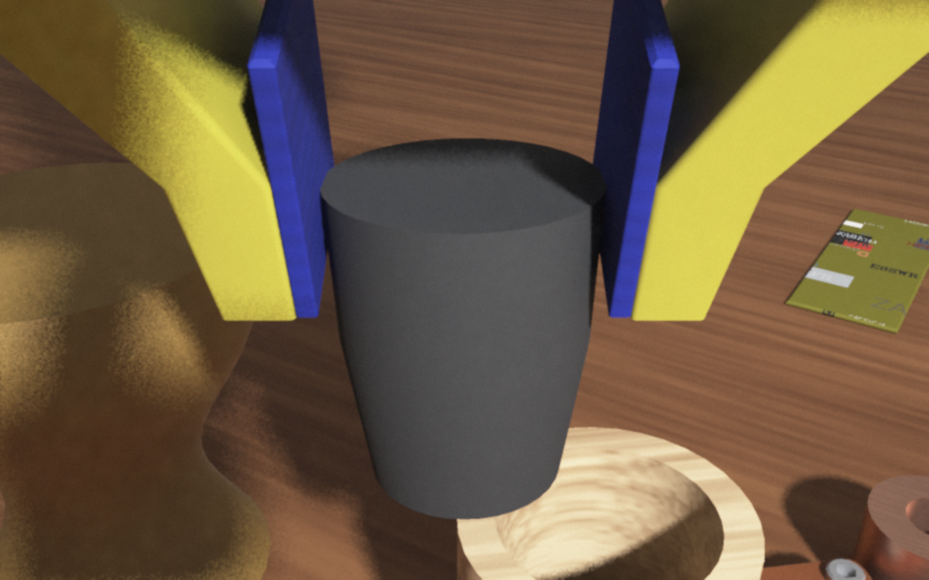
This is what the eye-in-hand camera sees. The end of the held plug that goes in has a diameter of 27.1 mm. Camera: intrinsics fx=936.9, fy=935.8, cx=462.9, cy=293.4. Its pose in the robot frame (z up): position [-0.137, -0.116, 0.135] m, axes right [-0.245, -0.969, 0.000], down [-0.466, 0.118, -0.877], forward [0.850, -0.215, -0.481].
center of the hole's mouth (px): [608, 518]
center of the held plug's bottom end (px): [466, 458]
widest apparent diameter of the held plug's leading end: 186 px
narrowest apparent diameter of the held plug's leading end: 112 px
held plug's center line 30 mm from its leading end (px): [463, 219]
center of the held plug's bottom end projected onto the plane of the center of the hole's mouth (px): [466, 520]
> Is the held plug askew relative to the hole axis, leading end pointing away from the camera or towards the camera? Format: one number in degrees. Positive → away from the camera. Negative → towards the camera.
-3
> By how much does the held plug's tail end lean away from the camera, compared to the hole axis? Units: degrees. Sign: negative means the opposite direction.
3
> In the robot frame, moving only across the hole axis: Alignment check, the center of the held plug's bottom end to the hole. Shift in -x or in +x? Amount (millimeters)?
-x, 3.9 mm
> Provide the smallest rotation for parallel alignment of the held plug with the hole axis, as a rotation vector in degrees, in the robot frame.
[0, -3, 0]
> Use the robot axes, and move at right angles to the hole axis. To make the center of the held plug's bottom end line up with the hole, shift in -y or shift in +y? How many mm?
-y, 16.9 mm
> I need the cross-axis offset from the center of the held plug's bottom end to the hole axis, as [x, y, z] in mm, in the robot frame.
[-3.9, -16.9, 0.0]
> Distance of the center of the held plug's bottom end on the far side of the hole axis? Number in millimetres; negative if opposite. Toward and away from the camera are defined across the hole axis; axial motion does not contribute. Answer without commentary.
-2.1
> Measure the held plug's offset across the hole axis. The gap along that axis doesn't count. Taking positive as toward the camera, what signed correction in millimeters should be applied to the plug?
-2.1 mm
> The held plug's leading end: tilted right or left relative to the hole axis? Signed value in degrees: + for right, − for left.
1
